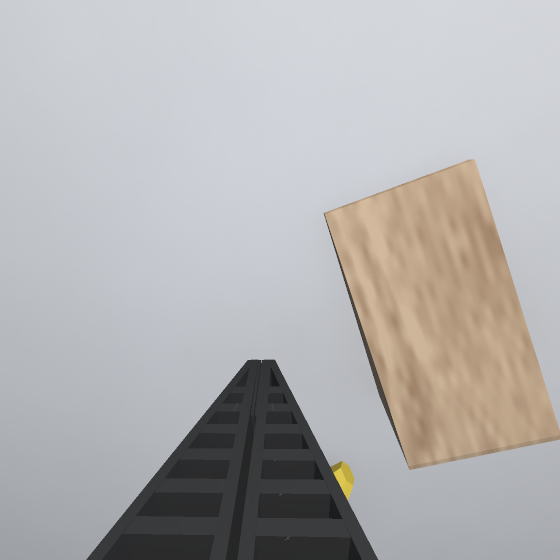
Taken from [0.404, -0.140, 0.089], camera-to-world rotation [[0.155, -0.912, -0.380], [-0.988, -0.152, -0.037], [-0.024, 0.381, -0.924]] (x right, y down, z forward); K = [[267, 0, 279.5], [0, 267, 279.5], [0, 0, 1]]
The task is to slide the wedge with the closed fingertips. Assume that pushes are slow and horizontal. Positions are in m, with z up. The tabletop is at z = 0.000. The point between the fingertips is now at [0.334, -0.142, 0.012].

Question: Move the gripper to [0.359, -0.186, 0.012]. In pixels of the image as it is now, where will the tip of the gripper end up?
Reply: [401, 334]

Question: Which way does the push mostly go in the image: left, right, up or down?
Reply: right

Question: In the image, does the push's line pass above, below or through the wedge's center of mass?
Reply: Above it

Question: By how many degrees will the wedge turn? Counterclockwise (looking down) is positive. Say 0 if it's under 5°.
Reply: -14
